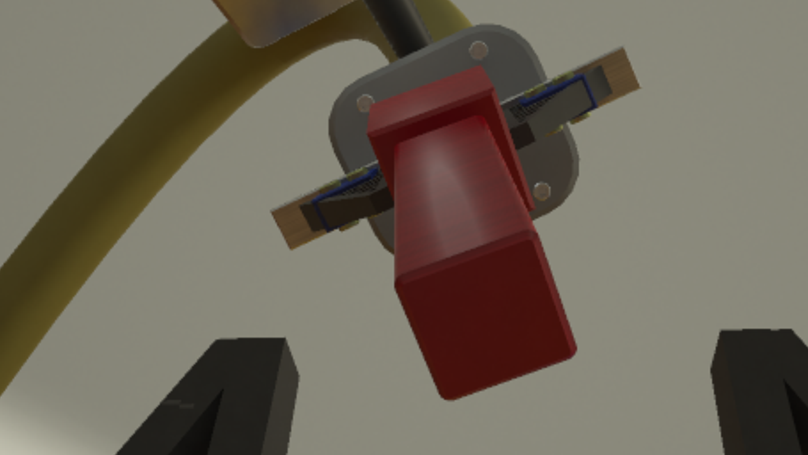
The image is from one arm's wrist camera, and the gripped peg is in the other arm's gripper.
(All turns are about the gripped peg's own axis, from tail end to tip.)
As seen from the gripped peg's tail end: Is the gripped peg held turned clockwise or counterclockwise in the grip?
Counterclockwise
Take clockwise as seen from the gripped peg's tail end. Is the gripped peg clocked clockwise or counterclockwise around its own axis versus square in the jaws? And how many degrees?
Counterclockwise, 5°
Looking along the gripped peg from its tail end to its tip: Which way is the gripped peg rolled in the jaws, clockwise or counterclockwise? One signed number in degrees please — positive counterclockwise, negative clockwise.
5
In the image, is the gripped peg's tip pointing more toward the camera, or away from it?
Toward
